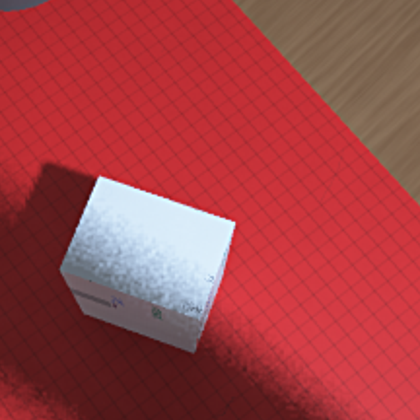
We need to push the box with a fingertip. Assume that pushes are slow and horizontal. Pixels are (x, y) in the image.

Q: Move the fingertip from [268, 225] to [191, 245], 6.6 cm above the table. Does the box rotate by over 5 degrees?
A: No

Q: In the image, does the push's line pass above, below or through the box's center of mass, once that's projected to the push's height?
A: Through it

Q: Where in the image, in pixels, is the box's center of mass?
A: [151, 273]
